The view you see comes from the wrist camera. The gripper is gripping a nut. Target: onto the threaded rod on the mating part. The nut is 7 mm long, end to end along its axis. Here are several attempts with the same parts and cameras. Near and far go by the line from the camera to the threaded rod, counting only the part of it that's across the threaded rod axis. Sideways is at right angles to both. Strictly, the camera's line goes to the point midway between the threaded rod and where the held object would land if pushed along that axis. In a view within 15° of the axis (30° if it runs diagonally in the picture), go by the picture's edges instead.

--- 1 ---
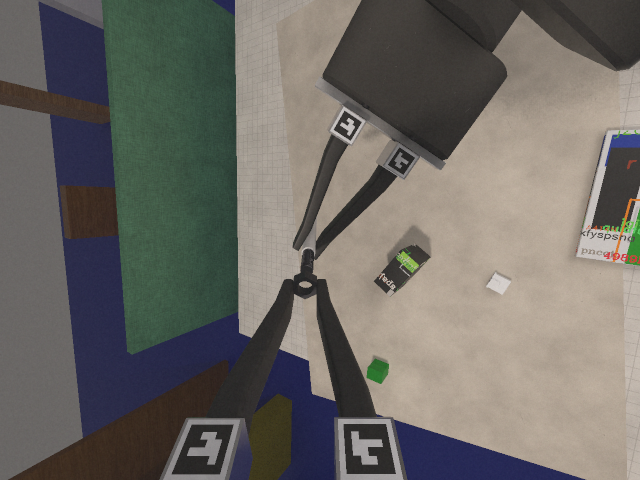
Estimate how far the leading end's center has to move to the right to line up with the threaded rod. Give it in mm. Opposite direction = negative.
0
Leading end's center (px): [305, 281]

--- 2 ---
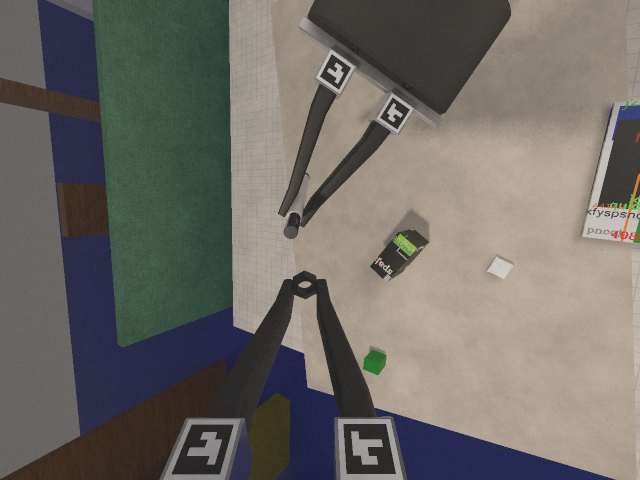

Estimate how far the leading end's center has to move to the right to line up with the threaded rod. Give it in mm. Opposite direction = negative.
-12
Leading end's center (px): [304, 281]

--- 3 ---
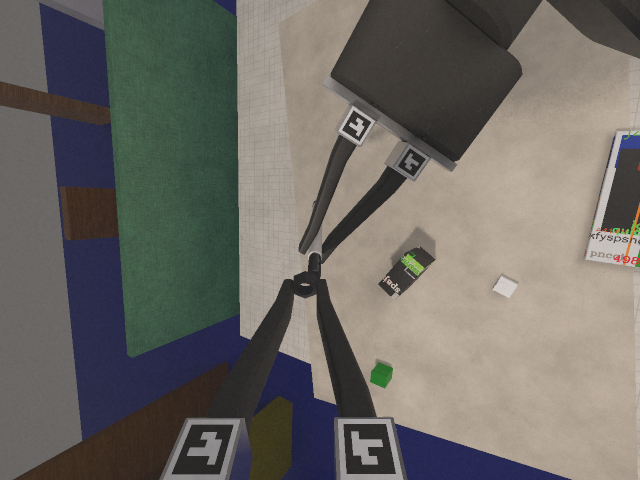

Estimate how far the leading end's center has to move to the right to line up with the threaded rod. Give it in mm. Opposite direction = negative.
+5
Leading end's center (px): [305, 280]

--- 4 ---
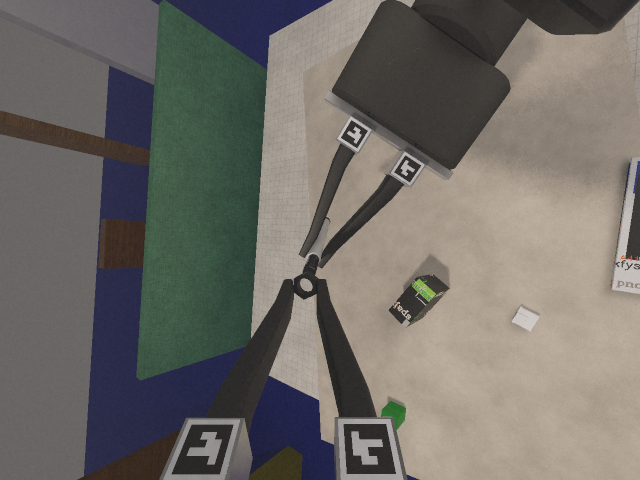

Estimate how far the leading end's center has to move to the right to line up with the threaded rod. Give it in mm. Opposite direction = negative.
-1
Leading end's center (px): [307, 283]

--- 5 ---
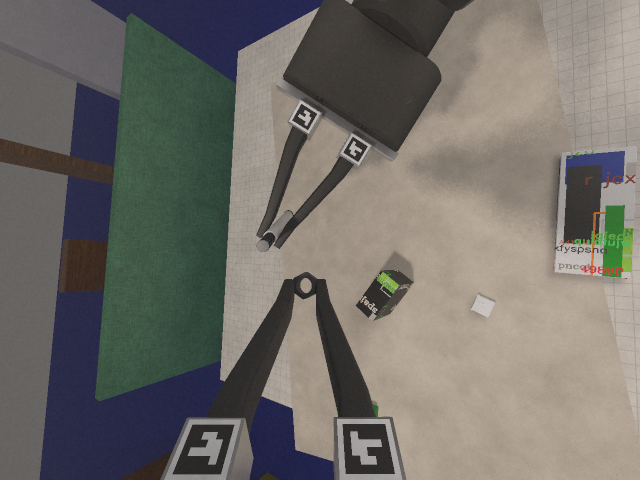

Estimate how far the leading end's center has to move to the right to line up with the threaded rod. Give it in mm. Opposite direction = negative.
-33
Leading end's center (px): [307, 285]

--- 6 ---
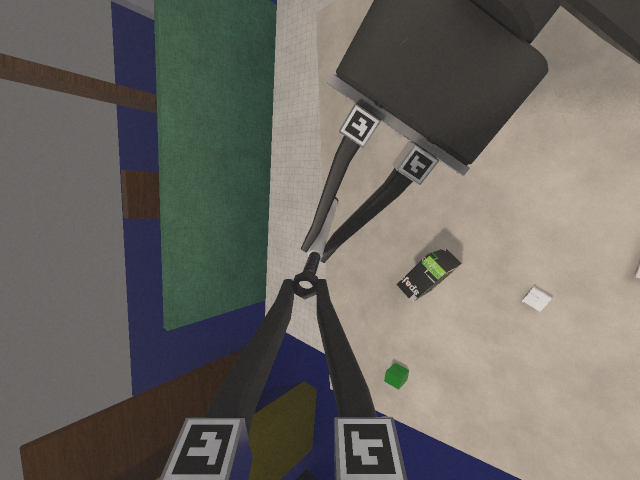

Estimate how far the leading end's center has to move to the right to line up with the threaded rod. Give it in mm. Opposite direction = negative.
0
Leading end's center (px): [306, 281]

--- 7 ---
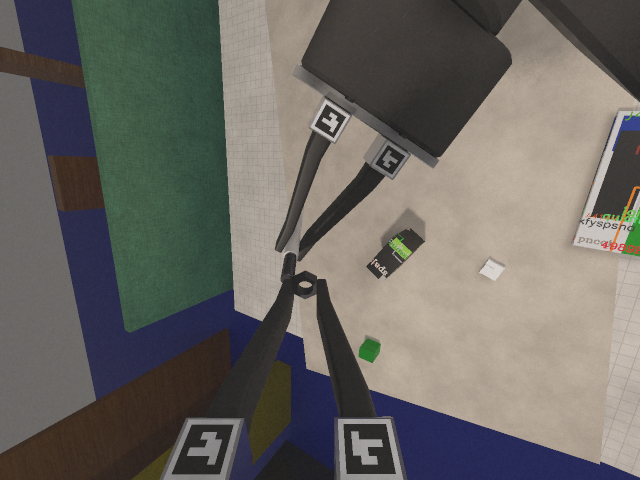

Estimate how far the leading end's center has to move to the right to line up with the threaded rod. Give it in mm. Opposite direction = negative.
-10
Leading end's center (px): [305, 281]

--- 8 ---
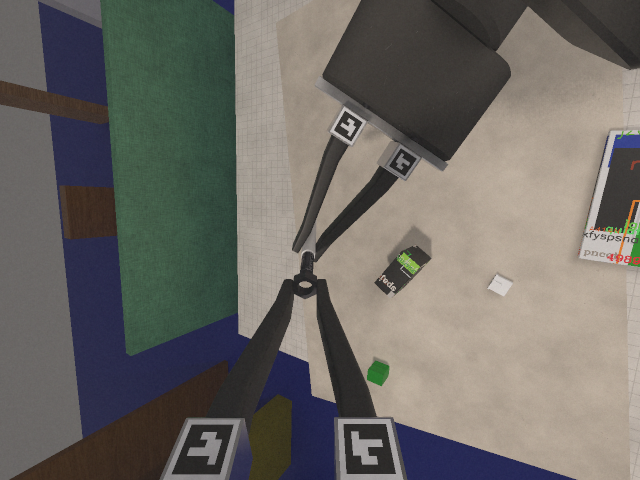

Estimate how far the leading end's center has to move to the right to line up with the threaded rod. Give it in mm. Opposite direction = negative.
0
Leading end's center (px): [305, 281]
